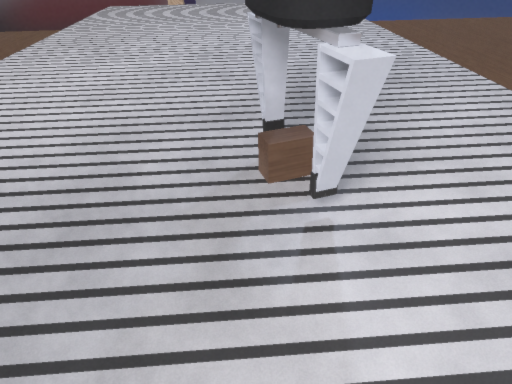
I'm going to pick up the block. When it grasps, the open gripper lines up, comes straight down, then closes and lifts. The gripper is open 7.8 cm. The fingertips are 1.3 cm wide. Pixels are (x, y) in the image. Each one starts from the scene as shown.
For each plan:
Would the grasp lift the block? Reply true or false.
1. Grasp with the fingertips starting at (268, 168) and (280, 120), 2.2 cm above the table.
true
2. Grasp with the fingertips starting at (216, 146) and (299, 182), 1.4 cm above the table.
false
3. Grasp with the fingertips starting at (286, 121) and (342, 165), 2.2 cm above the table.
true
